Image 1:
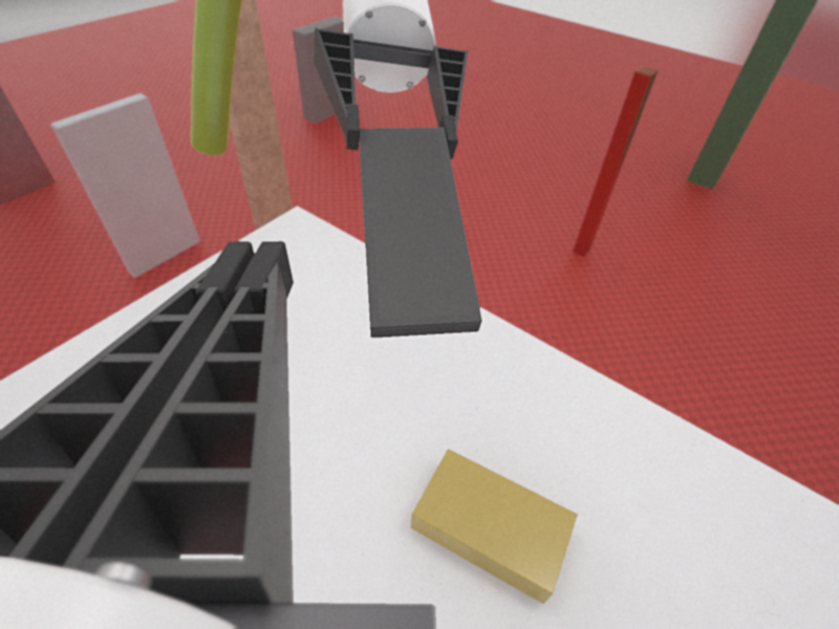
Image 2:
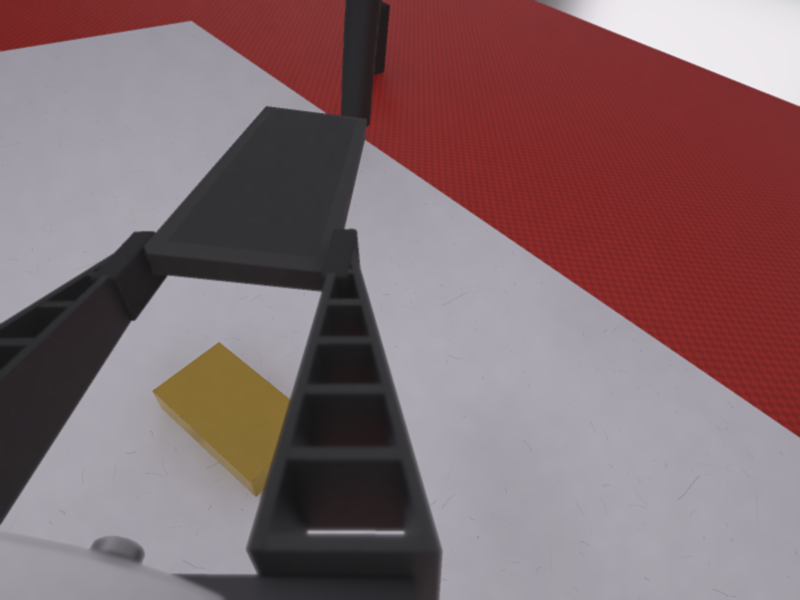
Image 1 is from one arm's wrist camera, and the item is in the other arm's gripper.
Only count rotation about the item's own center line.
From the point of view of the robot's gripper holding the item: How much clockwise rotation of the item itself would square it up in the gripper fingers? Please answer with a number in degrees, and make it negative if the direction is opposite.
-8

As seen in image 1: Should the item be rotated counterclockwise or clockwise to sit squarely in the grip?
Clockwise
